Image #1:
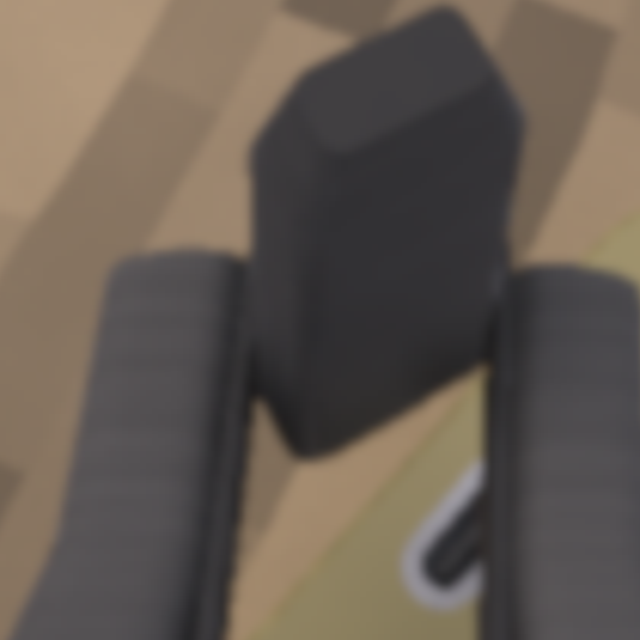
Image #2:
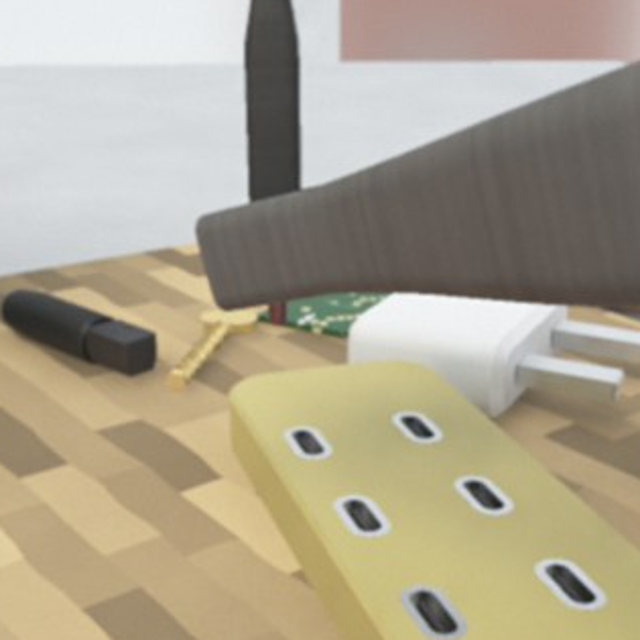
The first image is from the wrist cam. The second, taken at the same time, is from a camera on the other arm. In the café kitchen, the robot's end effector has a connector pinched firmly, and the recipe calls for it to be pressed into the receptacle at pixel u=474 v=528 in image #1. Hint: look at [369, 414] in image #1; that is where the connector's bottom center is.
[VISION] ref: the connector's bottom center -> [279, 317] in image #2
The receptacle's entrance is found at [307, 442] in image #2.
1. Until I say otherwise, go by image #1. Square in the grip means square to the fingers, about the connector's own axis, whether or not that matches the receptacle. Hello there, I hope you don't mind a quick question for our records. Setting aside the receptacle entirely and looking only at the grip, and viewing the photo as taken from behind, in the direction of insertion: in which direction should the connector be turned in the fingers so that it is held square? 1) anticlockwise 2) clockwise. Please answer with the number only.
2
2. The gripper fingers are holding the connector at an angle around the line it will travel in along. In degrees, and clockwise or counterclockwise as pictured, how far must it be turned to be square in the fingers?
31.9 degrees, clockwise
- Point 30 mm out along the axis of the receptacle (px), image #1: [488, 370]
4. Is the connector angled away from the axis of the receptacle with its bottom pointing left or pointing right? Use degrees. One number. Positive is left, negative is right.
+2.0
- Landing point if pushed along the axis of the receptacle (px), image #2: [281, 459]
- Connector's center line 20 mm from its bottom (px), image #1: [379, 274]
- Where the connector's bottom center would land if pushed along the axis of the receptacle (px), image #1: [372, 523]
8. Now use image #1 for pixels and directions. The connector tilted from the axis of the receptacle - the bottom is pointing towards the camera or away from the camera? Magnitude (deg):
1.8 deg towards
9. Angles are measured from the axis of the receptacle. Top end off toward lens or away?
away
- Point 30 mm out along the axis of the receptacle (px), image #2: [306, 247]
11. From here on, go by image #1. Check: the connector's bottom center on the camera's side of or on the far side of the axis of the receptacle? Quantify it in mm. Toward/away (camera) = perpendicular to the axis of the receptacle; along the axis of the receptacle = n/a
0 mm
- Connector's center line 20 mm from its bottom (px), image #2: [275, 170]
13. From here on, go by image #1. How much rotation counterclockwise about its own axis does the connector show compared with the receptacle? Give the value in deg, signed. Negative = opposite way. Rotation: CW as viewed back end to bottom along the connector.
-18.5
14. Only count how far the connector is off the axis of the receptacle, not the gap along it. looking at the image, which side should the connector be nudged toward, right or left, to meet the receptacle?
right
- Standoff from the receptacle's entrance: 22 mm
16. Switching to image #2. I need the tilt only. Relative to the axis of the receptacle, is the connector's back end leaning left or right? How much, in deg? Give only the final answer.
0.5 deg left
